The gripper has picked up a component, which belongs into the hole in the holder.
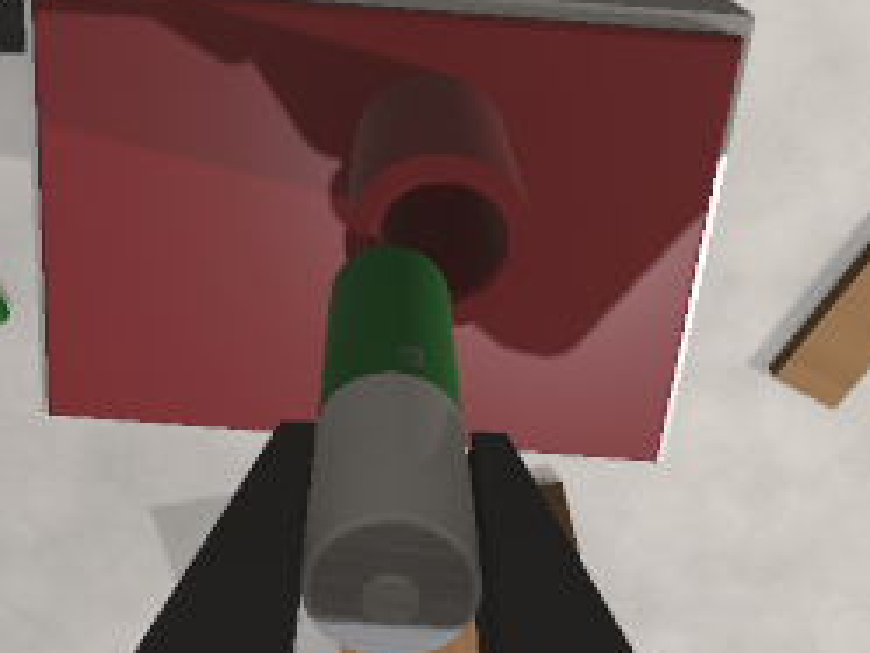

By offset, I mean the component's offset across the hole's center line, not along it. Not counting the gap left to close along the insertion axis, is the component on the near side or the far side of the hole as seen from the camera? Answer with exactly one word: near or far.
far
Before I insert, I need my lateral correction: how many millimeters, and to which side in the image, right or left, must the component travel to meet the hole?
6.2 mm, right
